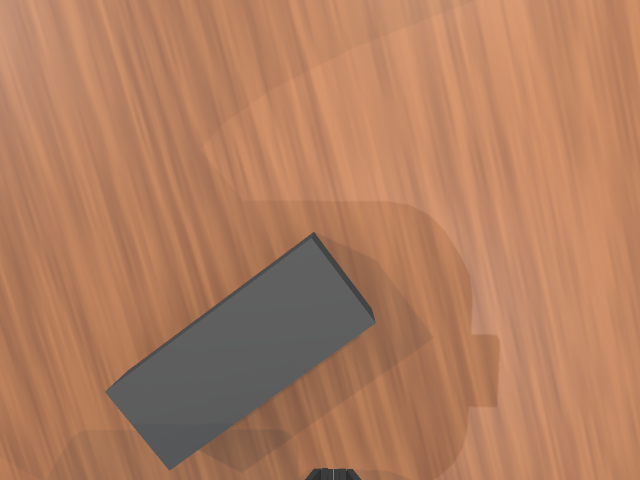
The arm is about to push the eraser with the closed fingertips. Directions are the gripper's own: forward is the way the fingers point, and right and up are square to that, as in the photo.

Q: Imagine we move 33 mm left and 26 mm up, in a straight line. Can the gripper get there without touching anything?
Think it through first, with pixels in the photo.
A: Path of the gripper's tip: (333, 477) to (190, 370)
Height above the table: 7 mm to 7 mm
After 21 mm, a finger hits the eraser at (231, 425).
Answer: No.
